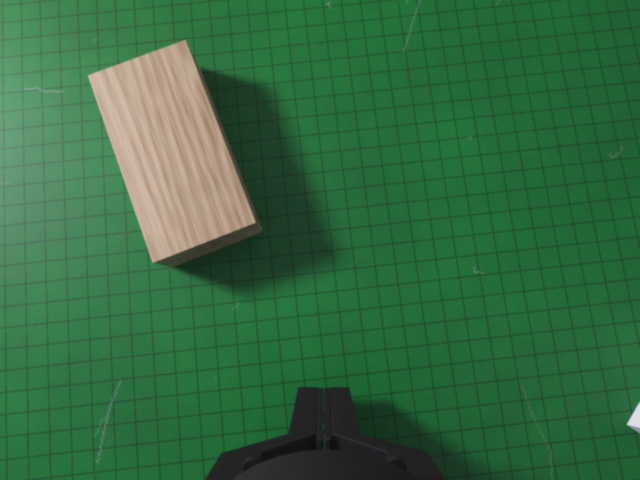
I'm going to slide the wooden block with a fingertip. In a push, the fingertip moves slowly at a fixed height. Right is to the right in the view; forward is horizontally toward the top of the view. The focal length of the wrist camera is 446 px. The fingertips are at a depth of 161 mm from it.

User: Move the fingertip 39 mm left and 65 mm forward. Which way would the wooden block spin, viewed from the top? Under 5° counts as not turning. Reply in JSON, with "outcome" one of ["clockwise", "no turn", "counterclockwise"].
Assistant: {"outcome": "no turn"}

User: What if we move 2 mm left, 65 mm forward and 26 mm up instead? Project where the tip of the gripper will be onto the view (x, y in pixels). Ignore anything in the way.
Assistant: [316, 207]

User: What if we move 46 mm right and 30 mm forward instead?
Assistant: [448, 314]

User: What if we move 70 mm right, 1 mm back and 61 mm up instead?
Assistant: [637, 460]

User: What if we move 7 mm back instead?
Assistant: [323, 419]
